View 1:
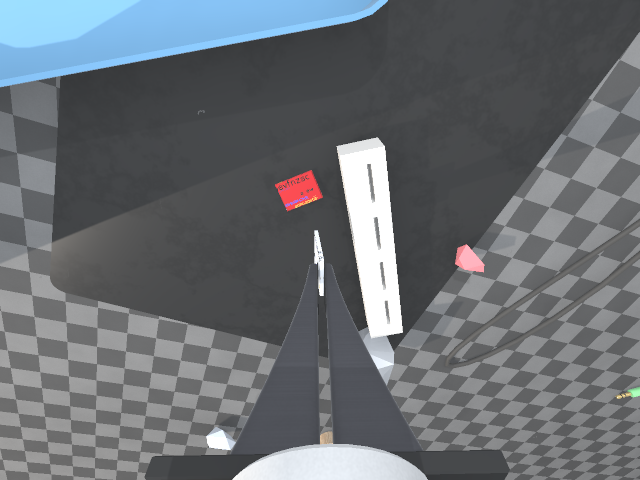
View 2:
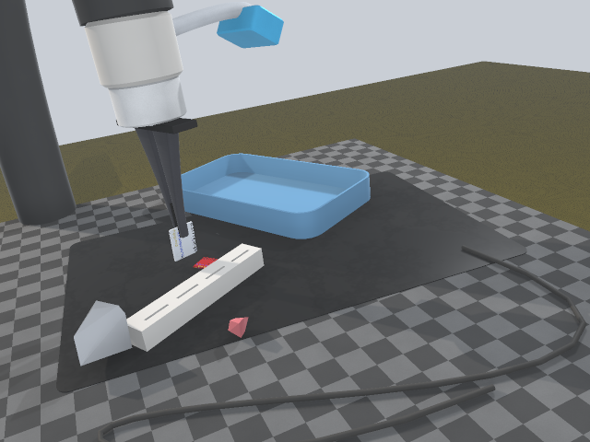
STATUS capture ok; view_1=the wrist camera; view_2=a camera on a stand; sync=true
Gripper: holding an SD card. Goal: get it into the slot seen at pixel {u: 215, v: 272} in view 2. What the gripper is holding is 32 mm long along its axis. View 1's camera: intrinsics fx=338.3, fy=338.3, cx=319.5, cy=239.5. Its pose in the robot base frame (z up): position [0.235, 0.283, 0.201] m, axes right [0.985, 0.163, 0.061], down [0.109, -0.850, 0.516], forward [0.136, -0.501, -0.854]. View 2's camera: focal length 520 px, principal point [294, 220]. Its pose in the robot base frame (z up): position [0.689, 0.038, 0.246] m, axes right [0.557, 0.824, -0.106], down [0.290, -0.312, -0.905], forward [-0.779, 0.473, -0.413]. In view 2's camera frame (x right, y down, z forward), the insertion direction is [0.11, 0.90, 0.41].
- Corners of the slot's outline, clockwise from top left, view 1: [373, 217], [377, 216], [381, 249], [377, 250]
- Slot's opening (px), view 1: [377, 234]
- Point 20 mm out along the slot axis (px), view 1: [384, 251]
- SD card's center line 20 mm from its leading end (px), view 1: [319, 266]
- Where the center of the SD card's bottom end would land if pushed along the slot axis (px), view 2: [187, 261]
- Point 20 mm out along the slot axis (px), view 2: [211, 252]
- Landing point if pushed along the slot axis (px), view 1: [315, 242]
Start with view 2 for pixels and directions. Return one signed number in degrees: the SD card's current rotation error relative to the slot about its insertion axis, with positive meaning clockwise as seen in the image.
11.3
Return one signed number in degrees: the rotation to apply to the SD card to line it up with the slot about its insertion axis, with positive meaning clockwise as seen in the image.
-11.3
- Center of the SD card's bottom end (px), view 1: [316, 247]
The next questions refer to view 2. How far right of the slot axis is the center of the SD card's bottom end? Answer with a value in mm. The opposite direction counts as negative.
-22.9
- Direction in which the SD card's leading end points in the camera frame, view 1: [-0.11, -0.50, 0.86]
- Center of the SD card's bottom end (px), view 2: [186, 256]
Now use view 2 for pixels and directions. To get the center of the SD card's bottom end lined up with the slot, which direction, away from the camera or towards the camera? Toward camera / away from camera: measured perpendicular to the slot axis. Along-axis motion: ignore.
Towards
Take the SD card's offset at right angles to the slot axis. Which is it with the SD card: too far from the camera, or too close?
Too far from the camera, 32.1 mm.
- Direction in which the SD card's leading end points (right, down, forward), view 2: [0.07, 0.90, 0.44]
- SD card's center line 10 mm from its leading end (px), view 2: [184, 247]
